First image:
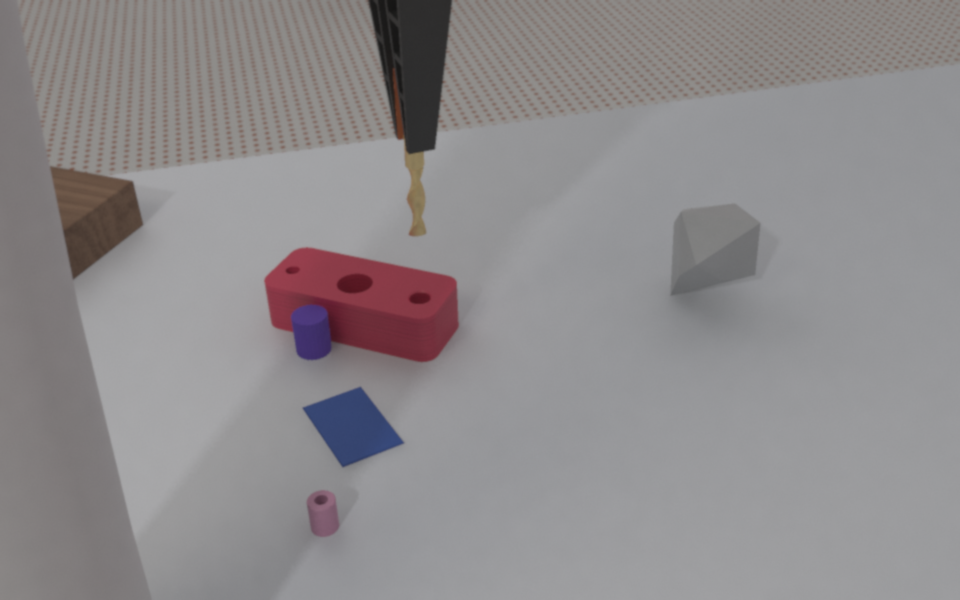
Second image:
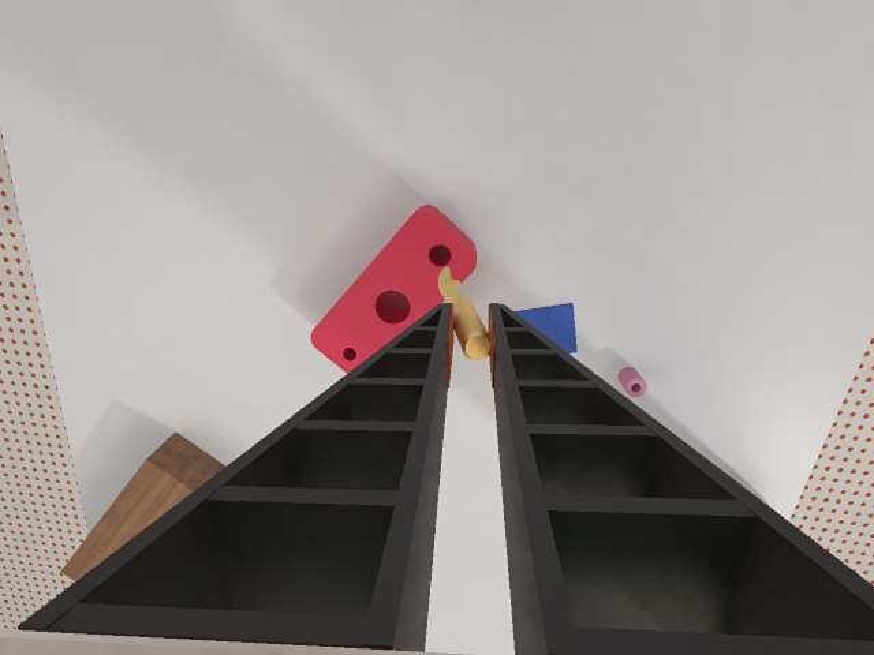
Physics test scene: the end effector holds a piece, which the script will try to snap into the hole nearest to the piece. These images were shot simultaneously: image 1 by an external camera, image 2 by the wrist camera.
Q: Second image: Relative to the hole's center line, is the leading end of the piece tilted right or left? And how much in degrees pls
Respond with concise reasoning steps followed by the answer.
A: Leading end at (445, 276)
50 mm back along its center line: (463, 315)
If it were straight, that would be at (438, 312)
The difference has a component of 25.1 px right
At about 2.89 px/mm, that's 25.1 / 2.89 = 8.7 mm
Its tail end leans asin(8.7 / 50) = 10° that way, so its leading end points left
So: 10° left
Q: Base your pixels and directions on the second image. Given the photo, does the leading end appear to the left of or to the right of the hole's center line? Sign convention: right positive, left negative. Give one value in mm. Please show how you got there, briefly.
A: Leading end at (445, 276), hole at (439, 255)
Gap along the axis ≈ 42.2 mm
Pushed straight in, it lands at (449, 256)
Its miss has a component of 9.9 px right
Scale that way ≈ 1.89 px/mm
Offset = 9.9 / 1.89 = 5.2 mm
So: +5.2
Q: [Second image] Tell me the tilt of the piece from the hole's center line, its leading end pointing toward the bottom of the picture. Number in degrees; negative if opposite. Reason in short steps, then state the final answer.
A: Leading end at (445, 276)
50 mm back along its center line: (463, 315)
If it were straight, that would be at (438, 312)
The difference has a component of 3.2 px toward the bottom of the picture
At about 2.74 px/mm, that's 3.2 / 2.74 = 1.2 mm
Its tail end leans asin(1.2 / 50) = 1° that way, so its leading end points toward the top of the picture
So: -1
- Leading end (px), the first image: (417, 233)
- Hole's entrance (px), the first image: (419, 297)
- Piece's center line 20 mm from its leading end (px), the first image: (416, 202)
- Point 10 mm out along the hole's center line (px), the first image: (418, 281)
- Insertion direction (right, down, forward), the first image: [0.03, 0.83, 0.56]
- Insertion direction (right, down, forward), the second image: [0.07, -0.35, 0.93]
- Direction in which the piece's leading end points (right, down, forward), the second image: [-0.11, -0.37, 0.92]
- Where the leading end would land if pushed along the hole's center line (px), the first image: (422, 302)
